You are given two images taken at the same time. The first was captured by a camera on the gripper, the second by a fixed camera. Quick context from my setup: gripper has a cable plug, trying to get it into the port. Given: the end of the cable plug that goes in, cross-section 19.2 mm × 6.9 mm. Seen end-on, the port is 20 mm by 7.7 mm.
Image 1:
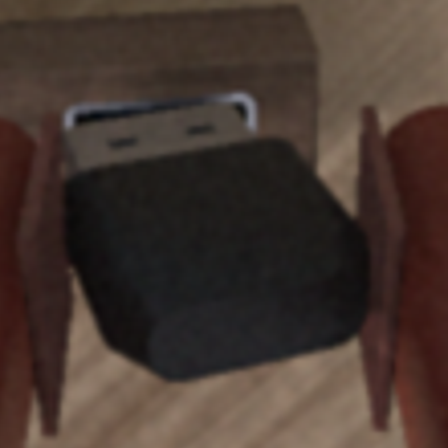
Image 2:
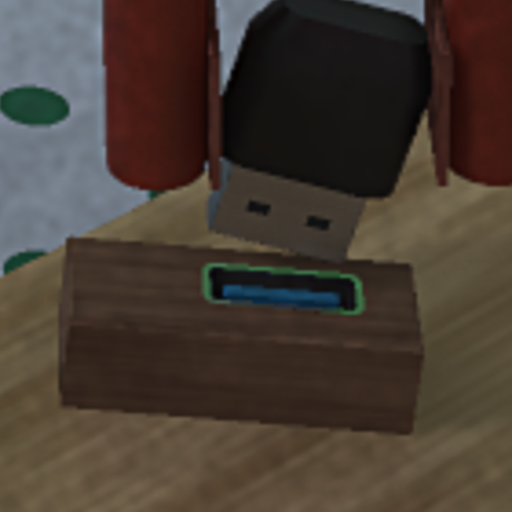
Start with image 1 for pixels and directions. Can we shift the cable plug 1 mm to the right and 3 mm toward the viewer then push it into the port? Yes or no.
No. That move goes the wrong way. Swing the cable plug's back end 11° to the left, pivoting on its tip. Move the cable plug 1 mm to the right and 3 mm away from the viewer. Then push it straight in.
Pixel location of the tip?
[149, 141]
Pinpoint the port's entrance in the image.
[161, 135]
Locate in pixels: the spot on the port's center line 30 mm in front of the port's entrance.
[187, 291]
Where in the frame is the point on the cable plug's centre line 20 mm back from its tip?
[205, 235]
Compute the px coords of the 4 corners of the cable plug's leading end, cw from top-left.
[60, 127], [232, 99], [233, 154], [65, 183]
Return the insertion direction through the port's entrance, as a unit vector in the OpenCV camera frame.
[-0.11, -0.40, 0.91]
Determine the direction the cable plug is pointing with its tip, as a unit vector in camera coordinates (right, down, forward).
[-0.30, -0.36, 0.88]
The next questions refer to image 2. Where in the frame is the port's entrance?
[282, 289]
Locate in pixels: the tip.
[274, 235]
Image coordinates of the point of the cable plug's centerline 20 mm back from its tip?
[319, 113]
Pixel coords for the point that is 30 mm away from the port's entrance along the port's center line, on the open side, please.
[308, 102]
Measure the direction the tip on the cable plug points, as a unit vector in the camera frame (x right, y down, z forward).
[-0.26, 0.88, 0.39]
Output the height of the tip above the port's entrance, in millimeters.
6
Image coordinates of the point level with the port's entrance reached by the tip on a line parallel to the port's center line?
[268, 274]
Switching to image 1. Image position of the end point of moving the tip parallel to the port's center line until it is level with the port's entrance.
[144, 112]
